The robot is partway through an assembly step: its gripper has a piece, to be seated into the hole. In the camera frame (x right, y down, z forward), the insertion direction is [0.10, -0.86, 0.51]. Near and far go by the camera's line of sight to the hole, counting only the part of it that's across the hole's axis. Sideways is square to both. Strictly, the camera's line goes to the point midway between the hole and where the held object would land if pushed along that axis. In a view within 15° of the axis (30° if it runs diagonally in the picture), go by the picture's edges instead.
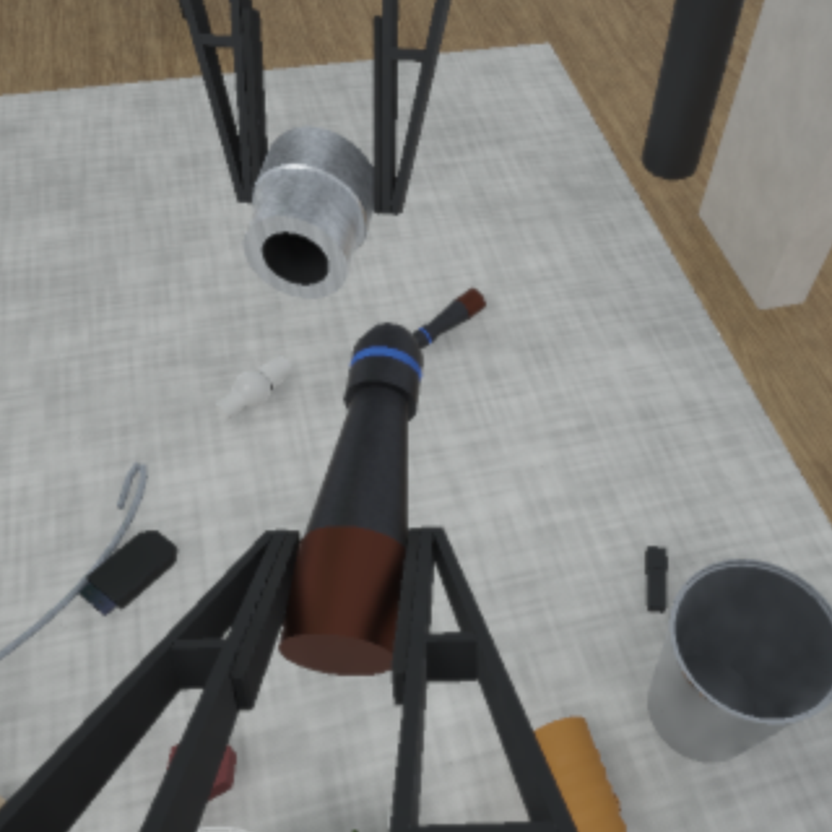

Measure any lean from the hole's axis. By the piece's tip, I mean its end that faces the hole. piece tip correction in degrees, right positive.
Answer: 2
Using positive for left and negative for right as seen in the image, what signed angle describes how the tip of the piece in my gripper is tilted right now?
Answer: 2°
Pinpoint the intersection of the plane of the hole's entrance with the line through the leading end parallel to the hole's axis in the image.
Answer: (411, 254)
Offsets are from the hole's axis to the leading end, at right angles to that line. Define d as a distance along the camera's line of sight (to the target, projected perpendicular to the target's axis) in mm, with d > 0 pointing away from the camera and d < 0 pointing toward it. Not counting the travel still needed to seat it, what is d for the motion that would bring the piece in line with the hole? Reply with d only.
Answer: 10.8
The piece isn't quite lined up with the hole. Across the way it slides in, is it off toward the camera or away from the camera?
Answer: toward
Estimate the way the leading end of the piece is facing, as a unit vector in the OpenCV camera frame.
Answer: [0.06, -0.87, 0.50]
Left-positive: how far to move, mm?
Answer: 19.4 mm
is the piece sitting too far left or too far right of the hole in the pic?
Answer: too far right
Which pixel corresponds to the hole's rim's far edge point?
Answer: (291, 282)
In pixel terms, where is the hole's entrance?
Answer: (295, 259)
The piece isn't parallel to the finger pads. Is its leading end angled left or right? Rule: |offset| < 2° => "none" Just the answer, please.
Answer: right
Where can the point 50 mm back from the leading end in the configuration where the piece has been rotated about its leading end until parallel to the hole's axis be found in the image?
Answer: (329, 610)
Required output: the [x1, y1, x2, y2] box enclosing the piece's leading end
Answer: [367, 322, 415, 355]
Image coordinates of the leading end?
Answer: (391, 339)
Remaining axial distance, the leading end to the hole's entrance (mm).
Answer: 20.9 mm
